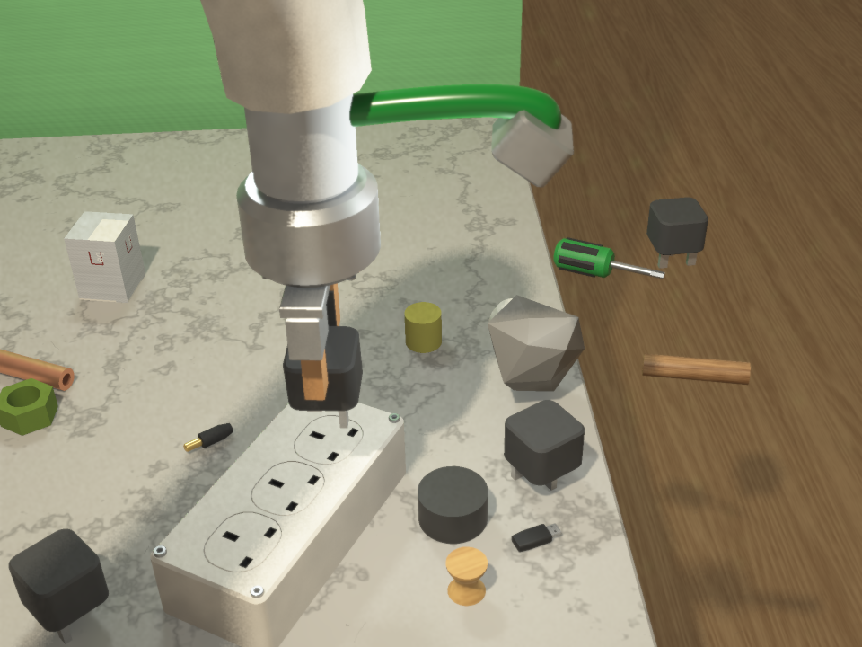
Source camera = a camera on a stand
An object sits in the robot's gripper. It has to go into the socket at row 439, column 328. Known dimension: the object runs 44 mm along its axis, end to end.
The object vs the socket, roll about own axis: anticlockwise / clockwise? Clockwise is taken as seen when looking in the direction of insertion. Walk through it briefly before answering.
Across its bottom, its midline runs from x=307, y=409 to x=350, y=410
Matched to the socket, that would run from x=310, y=404 to x=347, y=416
So it's rolled about 24° anticlockwise
Answer: anticlockwise
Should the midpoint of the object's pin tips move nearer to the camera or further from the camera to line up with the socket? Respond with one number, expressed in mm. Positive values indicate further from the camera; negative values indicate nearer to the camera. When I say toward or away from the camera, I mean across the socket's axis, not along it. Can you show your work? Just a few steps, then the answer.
Bottom at x=329, y=410, socket at x=328, y=439
Gap along the axis ≈ 38.7 mm
Pushed straight in, it lands at x=334, y=462
Its miss has a component of 24.0 px nearer to the camera
Scale that way ≈ 1.22 px/mm
Offset = 24.0 / 1.22 = 19.7 mm
Answer: 19.7
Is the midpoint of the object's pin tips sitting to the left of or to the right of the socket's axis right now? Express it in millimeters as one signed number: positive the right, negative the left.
1.9
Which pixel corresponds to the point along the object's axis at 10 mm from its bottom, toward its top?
x=327, y=396
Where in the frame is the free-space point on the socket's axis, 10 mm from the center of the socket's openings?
x=327, y=426
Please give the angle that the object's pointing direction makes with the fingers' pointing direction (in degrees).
2
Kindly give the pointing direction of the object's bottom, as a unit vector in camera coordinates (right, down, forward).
[0.04, 0.78, 0.62]
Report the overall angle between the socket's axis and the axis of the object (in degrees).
2
